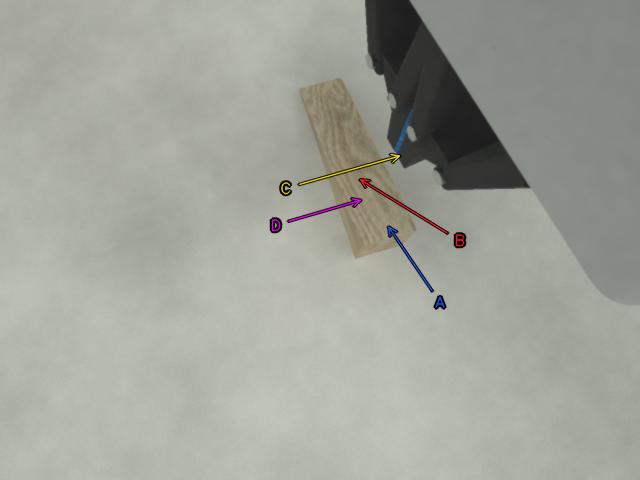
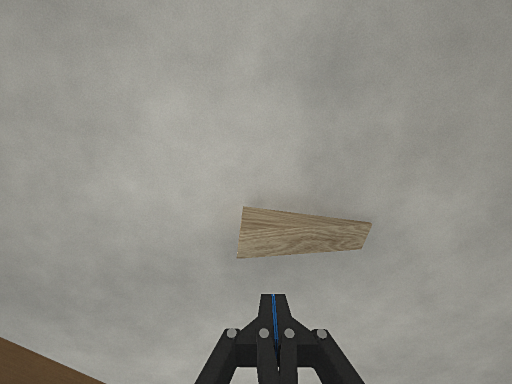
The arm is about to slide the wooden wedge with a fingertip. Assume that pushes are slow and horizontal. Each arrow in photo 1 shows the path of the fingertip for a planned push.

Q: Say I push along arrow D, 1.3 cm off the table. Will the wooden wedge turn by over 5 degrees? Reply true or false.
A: true
